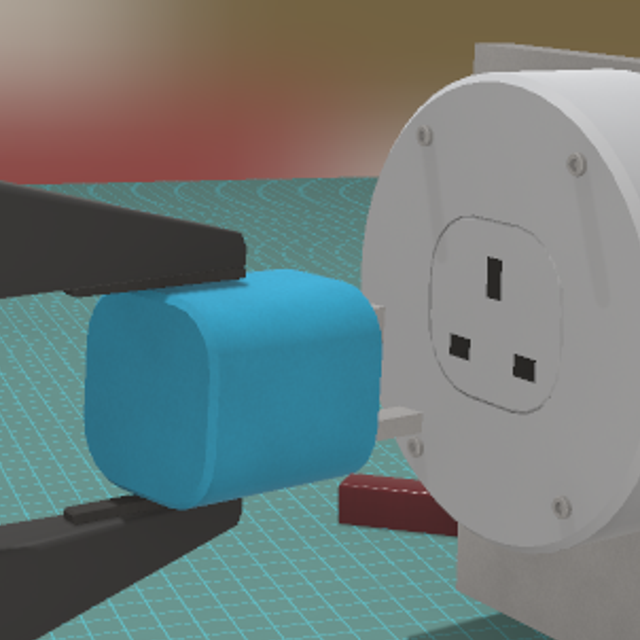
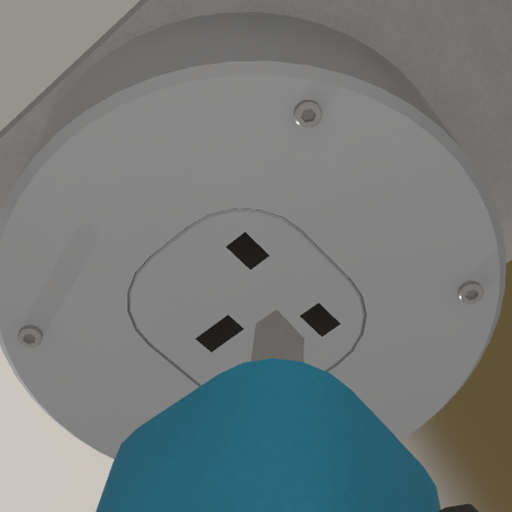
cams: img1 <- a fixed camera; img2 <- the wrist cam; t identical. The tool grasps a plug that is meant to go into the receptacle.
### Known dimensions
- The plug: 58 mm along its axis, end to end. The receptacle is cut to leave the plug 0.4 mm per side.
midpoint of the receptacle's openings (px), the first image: (492, 313)
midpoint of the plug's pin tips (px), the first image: (376, 361)
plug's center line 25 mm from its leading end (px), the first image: (282, 375)
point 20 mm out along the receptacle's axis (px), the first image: (416, 323)
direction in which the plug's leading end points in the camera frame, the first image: [0.68, -0.05, 0.73]
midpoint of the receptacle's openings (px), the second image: (247, 313)
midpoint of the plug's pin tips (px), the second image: (278, 408)
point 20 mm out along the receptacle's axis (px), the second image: (253, 384)
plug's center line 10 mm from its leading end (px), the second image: (275, 454)
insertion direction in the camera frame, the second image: [-0.02, -0.45, 0.89]
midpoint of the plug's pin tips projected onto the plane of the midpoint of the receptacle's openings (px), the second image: (264, 289)
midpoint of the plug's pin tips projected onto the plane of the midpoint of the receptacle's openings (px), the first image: (498, 343)
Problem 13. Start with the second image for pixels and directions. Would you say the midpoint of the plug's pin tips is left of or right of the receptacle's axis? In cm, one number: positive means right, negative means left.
0.4
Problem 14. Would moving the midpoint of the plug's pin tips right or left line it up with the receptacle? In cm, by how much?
left, 0.4 cm
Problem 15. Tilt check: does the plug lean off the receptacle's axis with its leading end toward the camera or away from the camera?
away
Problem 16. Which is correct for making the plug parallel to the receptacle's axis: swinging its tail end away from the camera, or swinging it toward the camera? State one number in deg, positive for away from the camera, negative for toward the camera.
6
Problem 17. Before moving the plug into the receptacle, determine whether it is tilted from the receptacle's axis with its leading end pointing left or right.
right
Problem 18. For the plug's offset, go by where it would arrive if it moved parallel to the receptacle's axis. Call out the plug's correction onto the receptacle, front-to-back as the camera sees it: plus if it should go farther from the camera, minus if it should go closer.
+5 mm
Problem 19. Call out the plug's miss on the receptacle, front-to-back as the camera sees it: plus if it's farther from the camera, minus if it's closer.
-5 mm
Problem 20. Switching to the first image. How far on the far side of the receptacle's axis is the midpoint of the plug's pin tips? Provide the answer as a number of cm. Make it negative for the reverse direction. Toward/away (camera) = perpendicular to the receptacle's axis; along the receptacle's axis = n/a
0.0
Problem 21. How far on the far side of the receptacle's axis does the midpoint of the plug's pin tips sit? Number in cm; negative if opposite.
0.0
